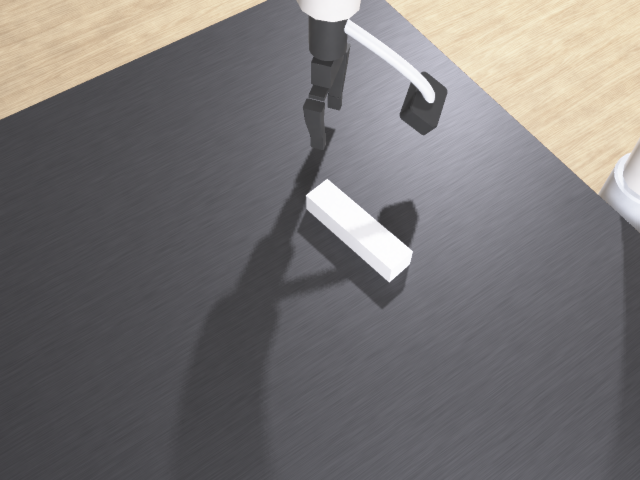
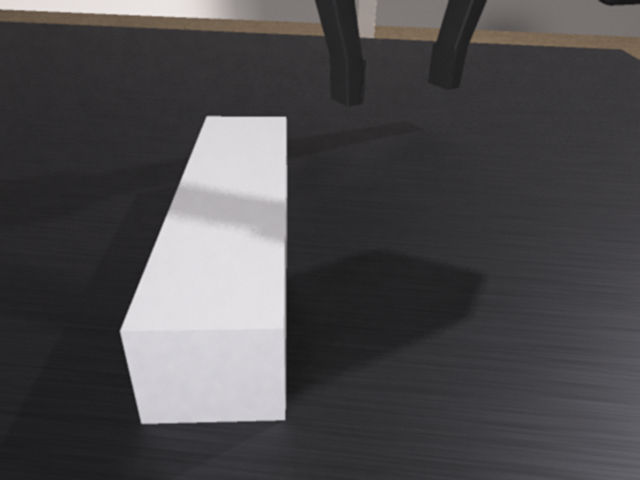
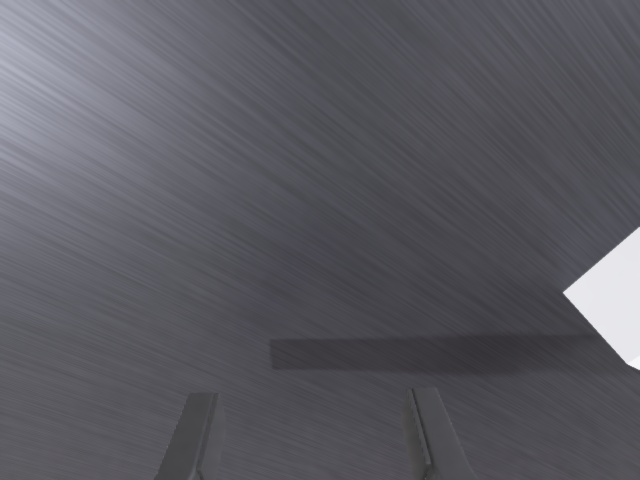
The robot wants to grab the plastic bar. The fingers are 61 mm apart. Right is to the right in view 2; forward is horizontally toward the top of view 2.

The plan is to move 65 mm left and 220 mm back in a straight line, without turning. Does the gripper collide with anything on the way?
Yes.
